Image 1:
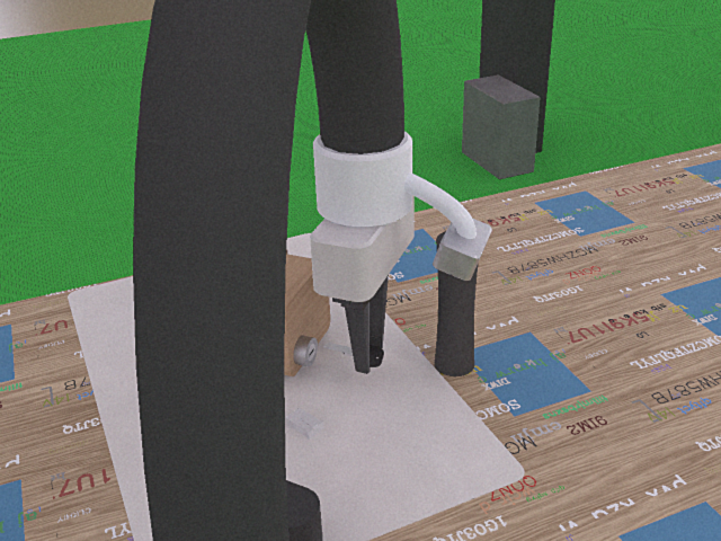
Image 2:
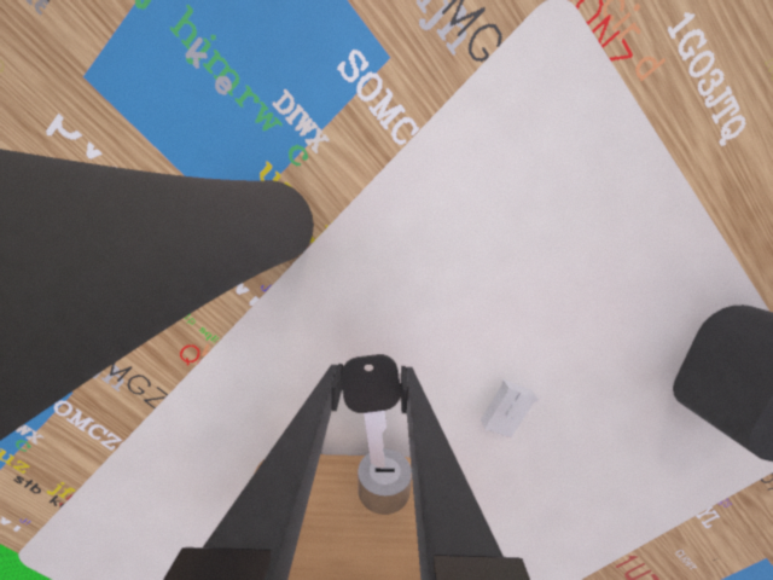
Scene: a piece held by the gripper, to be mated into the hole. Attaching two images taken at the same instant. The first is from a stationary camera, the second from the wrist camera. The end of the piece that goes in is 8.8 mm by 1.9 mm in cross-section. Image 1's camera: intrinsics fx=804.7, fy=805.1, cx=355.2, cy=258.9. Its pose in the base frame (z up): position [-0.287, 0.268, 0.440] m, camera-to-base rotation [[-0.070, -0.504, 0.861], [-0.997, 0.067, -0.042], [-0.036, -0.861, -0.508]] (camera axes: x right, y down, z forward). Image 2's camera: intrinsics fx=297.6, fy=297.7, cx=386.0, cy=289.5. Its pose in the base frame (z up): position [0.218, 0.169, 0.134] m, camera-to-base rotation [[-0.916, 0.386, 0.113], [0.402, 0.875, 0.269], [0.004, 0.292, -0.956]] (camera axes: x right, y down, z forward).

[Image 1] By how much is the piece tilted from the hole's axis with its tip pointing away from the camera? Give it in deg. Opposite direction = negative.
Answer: -11
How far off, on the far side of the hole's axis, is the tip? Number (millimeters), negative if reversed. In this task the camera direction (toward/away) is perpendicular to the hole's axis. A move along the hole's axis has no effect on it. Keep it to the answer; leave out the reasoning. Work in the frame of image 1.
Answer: -4.0
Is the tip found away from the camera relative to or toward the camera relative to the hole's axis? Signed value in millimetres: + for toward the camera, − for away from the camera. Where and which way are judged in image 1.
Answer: +4.0
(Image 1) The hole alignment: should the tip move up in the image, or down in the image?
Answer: down
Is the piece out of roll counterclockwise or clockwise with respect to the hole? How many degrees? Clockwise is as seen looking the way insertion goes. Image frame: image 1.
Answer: 3 degrees counterclockwise
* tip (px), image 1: (324, 345)
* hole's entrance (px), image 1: (311, 352)
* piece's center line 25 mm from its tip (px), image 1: (353, 352)
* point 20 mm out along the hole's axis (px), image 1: (332, 357)
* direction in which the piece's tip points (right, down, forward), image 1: [-0.97, -0.19, 0.15]
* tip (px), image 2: (381, 465)
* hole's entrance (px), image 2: (384, 470)
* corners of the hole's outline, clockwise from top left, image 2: (375, 467), (394, 468), (394, 472), (374, 472)
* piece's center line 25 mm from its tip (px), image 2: (374, 413)
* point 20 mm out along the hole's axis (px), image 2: (386, 436)
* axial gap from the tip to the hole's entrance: 11.9 mm
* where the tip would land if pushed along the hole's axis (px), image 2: (380, 486)
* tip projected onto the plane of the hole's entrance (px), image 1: (311, 343)
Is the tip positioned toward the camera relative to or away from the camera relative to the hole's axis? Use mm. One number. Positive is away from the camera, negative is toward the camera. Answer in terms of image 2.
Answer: -8.5
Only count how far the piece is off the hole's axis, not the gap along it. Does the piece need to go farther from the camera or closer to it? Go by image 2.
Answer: Farther from the camera, by 8.5 mm.
